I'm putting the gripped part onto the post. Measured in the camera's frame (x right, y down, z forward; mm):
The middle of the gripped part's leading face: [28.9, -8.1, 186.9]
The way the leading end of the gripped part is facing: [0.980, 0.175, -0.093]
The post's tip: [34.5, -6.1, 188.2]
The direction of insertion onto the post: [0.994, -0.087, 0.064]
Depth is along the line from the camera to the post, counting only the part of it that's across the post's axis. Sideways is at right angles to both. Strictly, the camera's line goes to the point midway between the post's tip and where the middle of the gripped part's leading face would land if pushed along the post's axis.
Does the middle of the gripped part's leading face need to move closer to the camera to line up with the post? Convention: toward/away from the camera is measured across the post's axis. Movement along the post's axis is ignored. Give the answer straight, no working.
No
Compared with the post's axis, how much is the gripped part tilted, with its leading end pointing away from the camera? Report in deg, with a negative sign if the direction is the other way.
-10
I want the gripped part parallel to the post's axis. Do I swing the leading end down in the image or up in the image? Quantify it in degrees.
15° up
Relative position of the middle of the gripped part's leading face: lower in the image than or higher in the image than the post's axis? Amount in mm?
2.5 mm higher
